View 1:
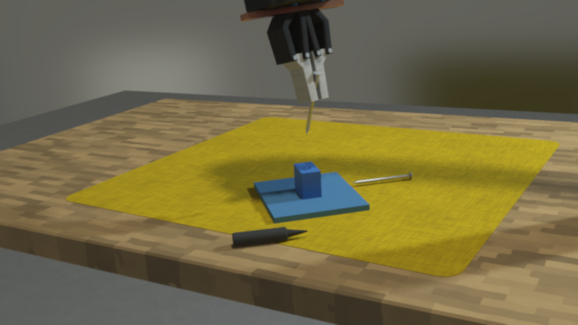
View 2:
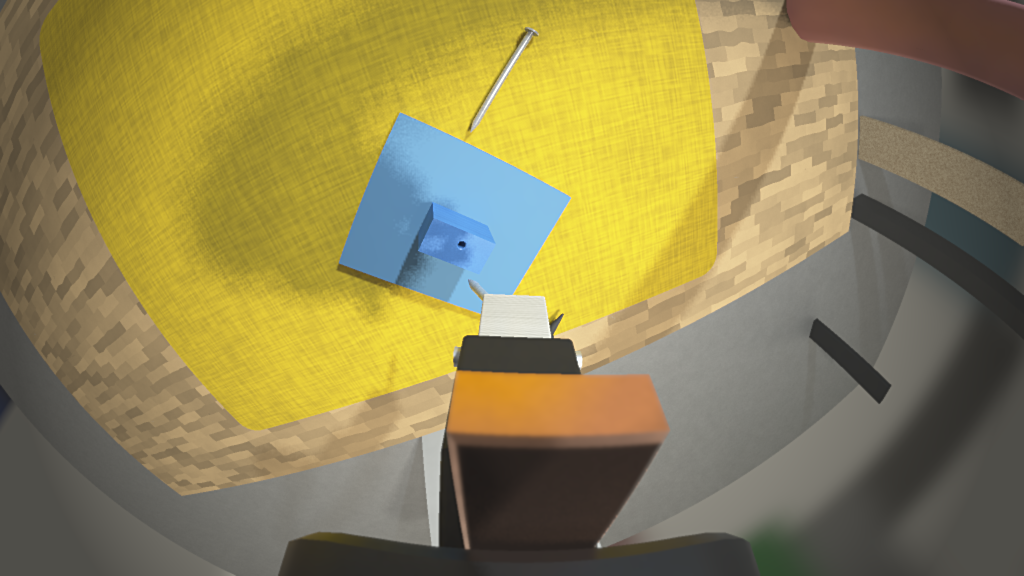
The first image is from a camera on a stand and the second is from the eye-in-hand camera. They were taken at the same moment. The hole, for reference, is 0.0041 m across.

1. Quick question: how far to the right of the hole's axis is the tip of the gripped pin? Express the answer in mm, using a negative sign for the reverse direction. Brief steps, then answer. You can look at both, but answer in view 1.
Tip at (306, 134), hole at (309, 167)
Gap along the axis ≈ 35.1 mm
Pushed straight in, it lands at (308, 167)
Its miss has a component of 0.7 px to the left
Scale that way ≈ 0.99 px/mm
Offset = 0.7 / 0.99 = 0.7 mm
So: -0.7
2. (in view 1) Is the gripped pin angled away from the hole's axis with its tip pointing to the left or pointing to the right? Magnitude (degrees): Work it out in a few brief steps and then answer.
Tip at (306, 134)
50 mm back along its center line: (314, 87)
If it were straight, that would be at (303, 84)
The difference has a component of 10.7 px to the right
At about 1.04 px/mm, that's 10.7 / 1.04 = 10.3 mm
Its rear end leans asin(10.3 / 50) = 12° that way, so its tip points to the left
So: 12 deg left
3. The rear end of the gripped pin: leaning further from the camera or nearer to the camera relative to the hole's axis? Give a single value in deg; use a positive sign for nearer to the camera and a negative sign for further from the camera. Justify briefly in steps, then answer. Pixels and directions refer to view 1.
If it were straight, the gripped pin would be seen about 75° from end-on
It's seen about 64° from end-on
Its rear end leans 75 - 64 = 11° nearer to the camera, so its tip points further from the camera
So: 11
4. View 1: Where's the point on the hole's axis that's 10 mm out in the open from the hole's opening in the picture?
(308, 158)
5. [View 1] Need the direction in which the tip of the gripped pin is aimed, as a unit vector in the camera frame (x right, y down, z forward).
[-0.15, 0.86, 0.48]
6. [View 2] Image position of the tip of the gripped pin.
(468, 279)
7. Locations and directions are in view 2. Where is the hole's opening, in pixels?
(461, 245)
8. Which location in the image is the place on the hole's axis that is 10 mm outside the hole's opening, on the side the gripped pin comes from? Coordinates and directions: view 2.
(463, 253)
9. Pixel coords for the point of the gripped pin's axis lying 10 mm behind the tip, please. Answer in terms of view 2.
(478, 289)
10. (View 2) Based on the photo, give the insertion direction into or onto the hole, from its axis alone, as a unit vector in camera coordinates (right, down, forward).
[-0.22, -0.50, 0.84]
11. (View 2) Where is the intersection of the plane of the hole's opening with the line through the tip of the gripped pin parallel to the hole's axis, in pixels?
(460, 246)
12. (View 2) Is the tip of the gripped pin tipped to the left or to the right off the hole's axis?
Left
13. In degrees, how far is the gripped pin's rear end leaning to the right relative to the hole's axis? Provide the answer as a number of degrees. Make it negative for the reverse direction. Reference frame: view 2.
17
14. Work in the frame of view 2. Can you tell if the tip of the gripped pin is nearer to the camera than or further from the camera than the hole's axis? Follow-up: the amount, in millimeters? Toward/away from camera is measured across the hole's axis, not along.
0.4 mm further
